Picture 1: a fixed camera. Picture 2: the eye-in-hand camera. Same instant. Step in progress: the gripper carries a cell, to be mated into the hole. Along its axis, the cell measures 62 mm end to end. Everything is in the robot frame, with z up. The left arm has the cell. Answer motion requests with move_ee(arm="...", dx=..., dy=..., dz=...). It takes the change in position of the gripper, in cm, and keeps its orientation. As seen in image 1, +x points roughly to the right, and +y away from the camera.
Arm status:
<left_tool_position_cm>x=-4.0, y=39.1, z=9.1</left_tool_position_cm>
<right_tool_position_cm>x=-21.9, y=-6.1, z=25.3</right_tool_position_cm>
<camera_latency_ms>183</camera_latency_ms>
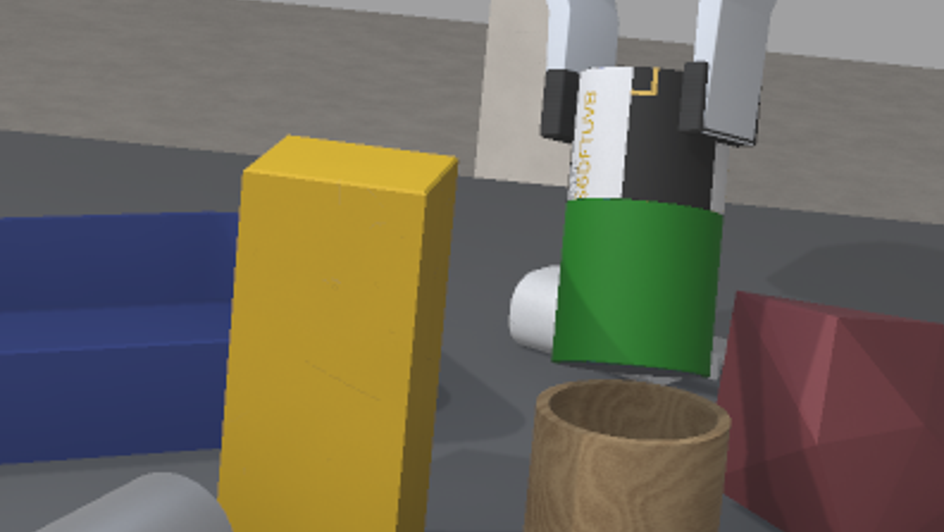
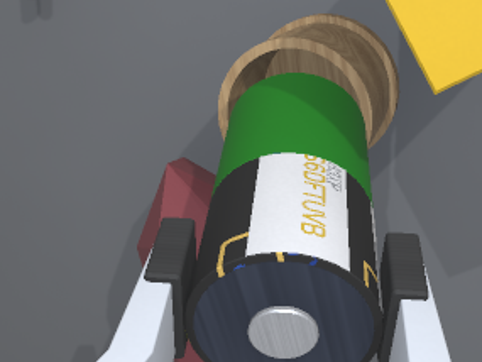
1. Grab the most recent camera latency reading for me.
183 ms
